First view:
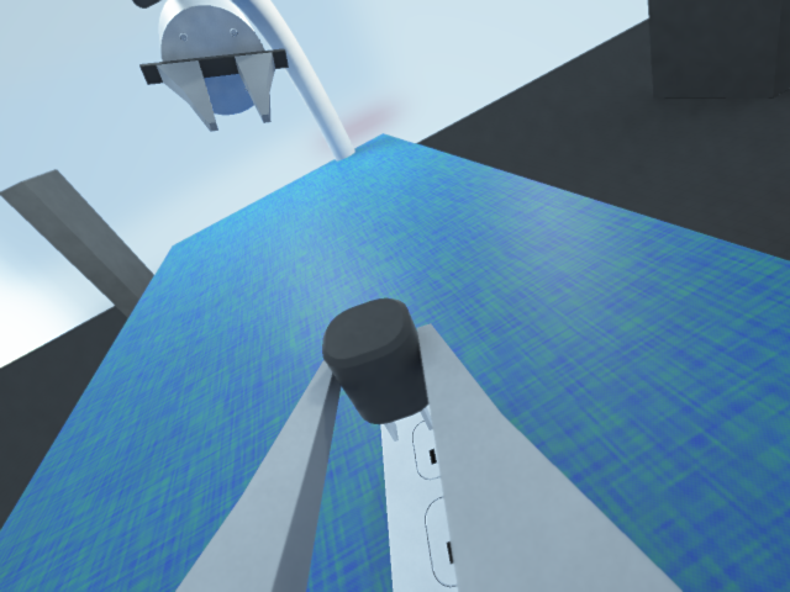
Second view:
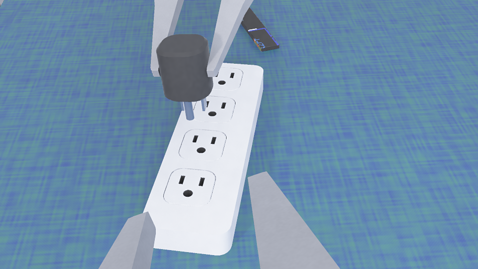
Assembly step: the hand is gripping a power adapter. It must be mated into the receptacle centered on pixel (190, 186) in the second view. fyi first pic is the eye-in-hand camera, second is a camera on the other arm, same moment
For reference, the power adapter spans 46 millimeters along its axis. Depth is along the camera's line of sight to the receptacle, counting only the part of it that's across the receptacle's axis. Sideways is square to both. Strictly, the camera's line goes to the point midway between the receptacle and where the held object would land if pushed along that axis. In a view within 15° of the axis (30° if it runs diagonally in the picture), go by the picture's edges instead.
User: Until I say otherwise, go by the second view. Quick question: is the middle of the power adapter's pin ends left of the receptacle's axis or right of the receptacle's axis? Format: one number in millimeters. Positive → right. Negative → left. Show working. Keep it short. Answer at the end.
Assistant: Lower end at (192, 113), receptacle at (190, 186)
Gap along the axis ≈ 43.5 mm
Pushed straight in, it lands at (197, 166)
Its miss has a component of 8.8 px right
Scale that way ≈ 1.59 px/mm
Offset = 8.8 / 1.59 = 5.5 mm
Answer: 5.5

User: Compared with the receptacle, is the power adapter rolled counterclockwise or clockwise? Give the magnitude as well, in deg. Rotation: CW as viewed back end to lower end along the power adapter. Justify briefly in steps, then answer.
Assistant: Across its lower end, its midline runs from (181, 113) to (204, 113)
Matched to the receptacle, that would run from (181, 113) to (204, 113)
So it's rolled about 0°
Answer: 0°

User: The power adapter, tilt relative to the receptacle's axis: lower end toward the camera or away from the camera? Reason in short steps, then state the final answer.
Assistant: Lower end at (192, 113)
30 mm back along its center line: (185, 68)
If it were straight, that would be at (189, 70)
The difference has a component of 2.5 px away from the camera
At about 0.98 px/mm, that's 2.5 / 0.98 = 2.6 mm
Its back end leans asin(2.6 / 30) = 5° that way, so its lower end points toward the camera
Answer: toward

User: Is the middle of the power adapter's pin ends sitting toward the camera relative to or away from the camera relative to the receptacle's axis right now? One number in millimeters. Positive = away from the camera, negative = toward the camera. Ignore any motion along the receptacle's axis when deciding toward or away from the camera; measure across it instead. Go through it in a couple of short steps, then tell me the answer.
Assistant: The second view: lower end at (192, 113), receptacle at (190, 186)
The first view: lower end at (410, 416), receptacle at (443, 442)
Let g be the gap along the axis, d the offset away from the second view's camera, and s the offset to the right in the second view
s ≈ 5.5 mm
In the second view it looks 42.9 mm out along the axis: 0.71 g + 0.71 d - 0.01 s = 42.9
In the first view it looks 13.4 mm out along the axis: 0.62 g - 0.78 d - 0.01 s = 13.4
Solving: g = 43.3 mm, d = 17.2 mm
Answer: 17.2

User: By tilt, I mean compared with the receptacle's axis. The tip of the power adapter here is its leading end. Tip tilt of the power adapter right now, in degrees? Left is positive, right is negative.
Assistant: -3°

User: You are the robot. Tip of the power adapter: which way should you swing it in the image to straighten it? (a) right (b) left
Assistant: b

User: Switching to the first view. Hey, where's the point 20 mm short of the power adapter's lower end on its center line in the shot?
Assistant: (392, 381)

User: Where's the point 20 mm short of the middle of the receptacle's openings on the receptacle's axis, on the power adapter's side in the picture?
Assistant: (427, 415)

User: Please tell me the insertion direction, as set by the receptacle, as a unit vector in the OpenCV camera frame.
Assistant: [0.39, 0.76, 0.53]

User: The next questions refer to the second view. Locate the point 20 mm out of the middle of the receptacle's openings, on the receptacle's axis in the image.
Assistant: (187, 162)

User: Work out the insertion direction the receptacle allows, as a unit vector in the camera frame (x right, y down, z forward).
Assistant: [0.01, 0.77, 0.64]

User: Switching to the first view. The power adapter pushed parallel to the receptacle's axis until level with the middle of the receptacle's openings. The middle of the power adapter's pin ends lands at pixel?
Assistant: (450, 478)

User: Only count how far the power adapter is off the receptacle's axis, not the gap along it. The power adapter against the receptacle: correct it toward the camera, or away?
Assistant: away

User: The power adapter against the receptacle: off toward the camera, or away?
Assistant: toward the camera
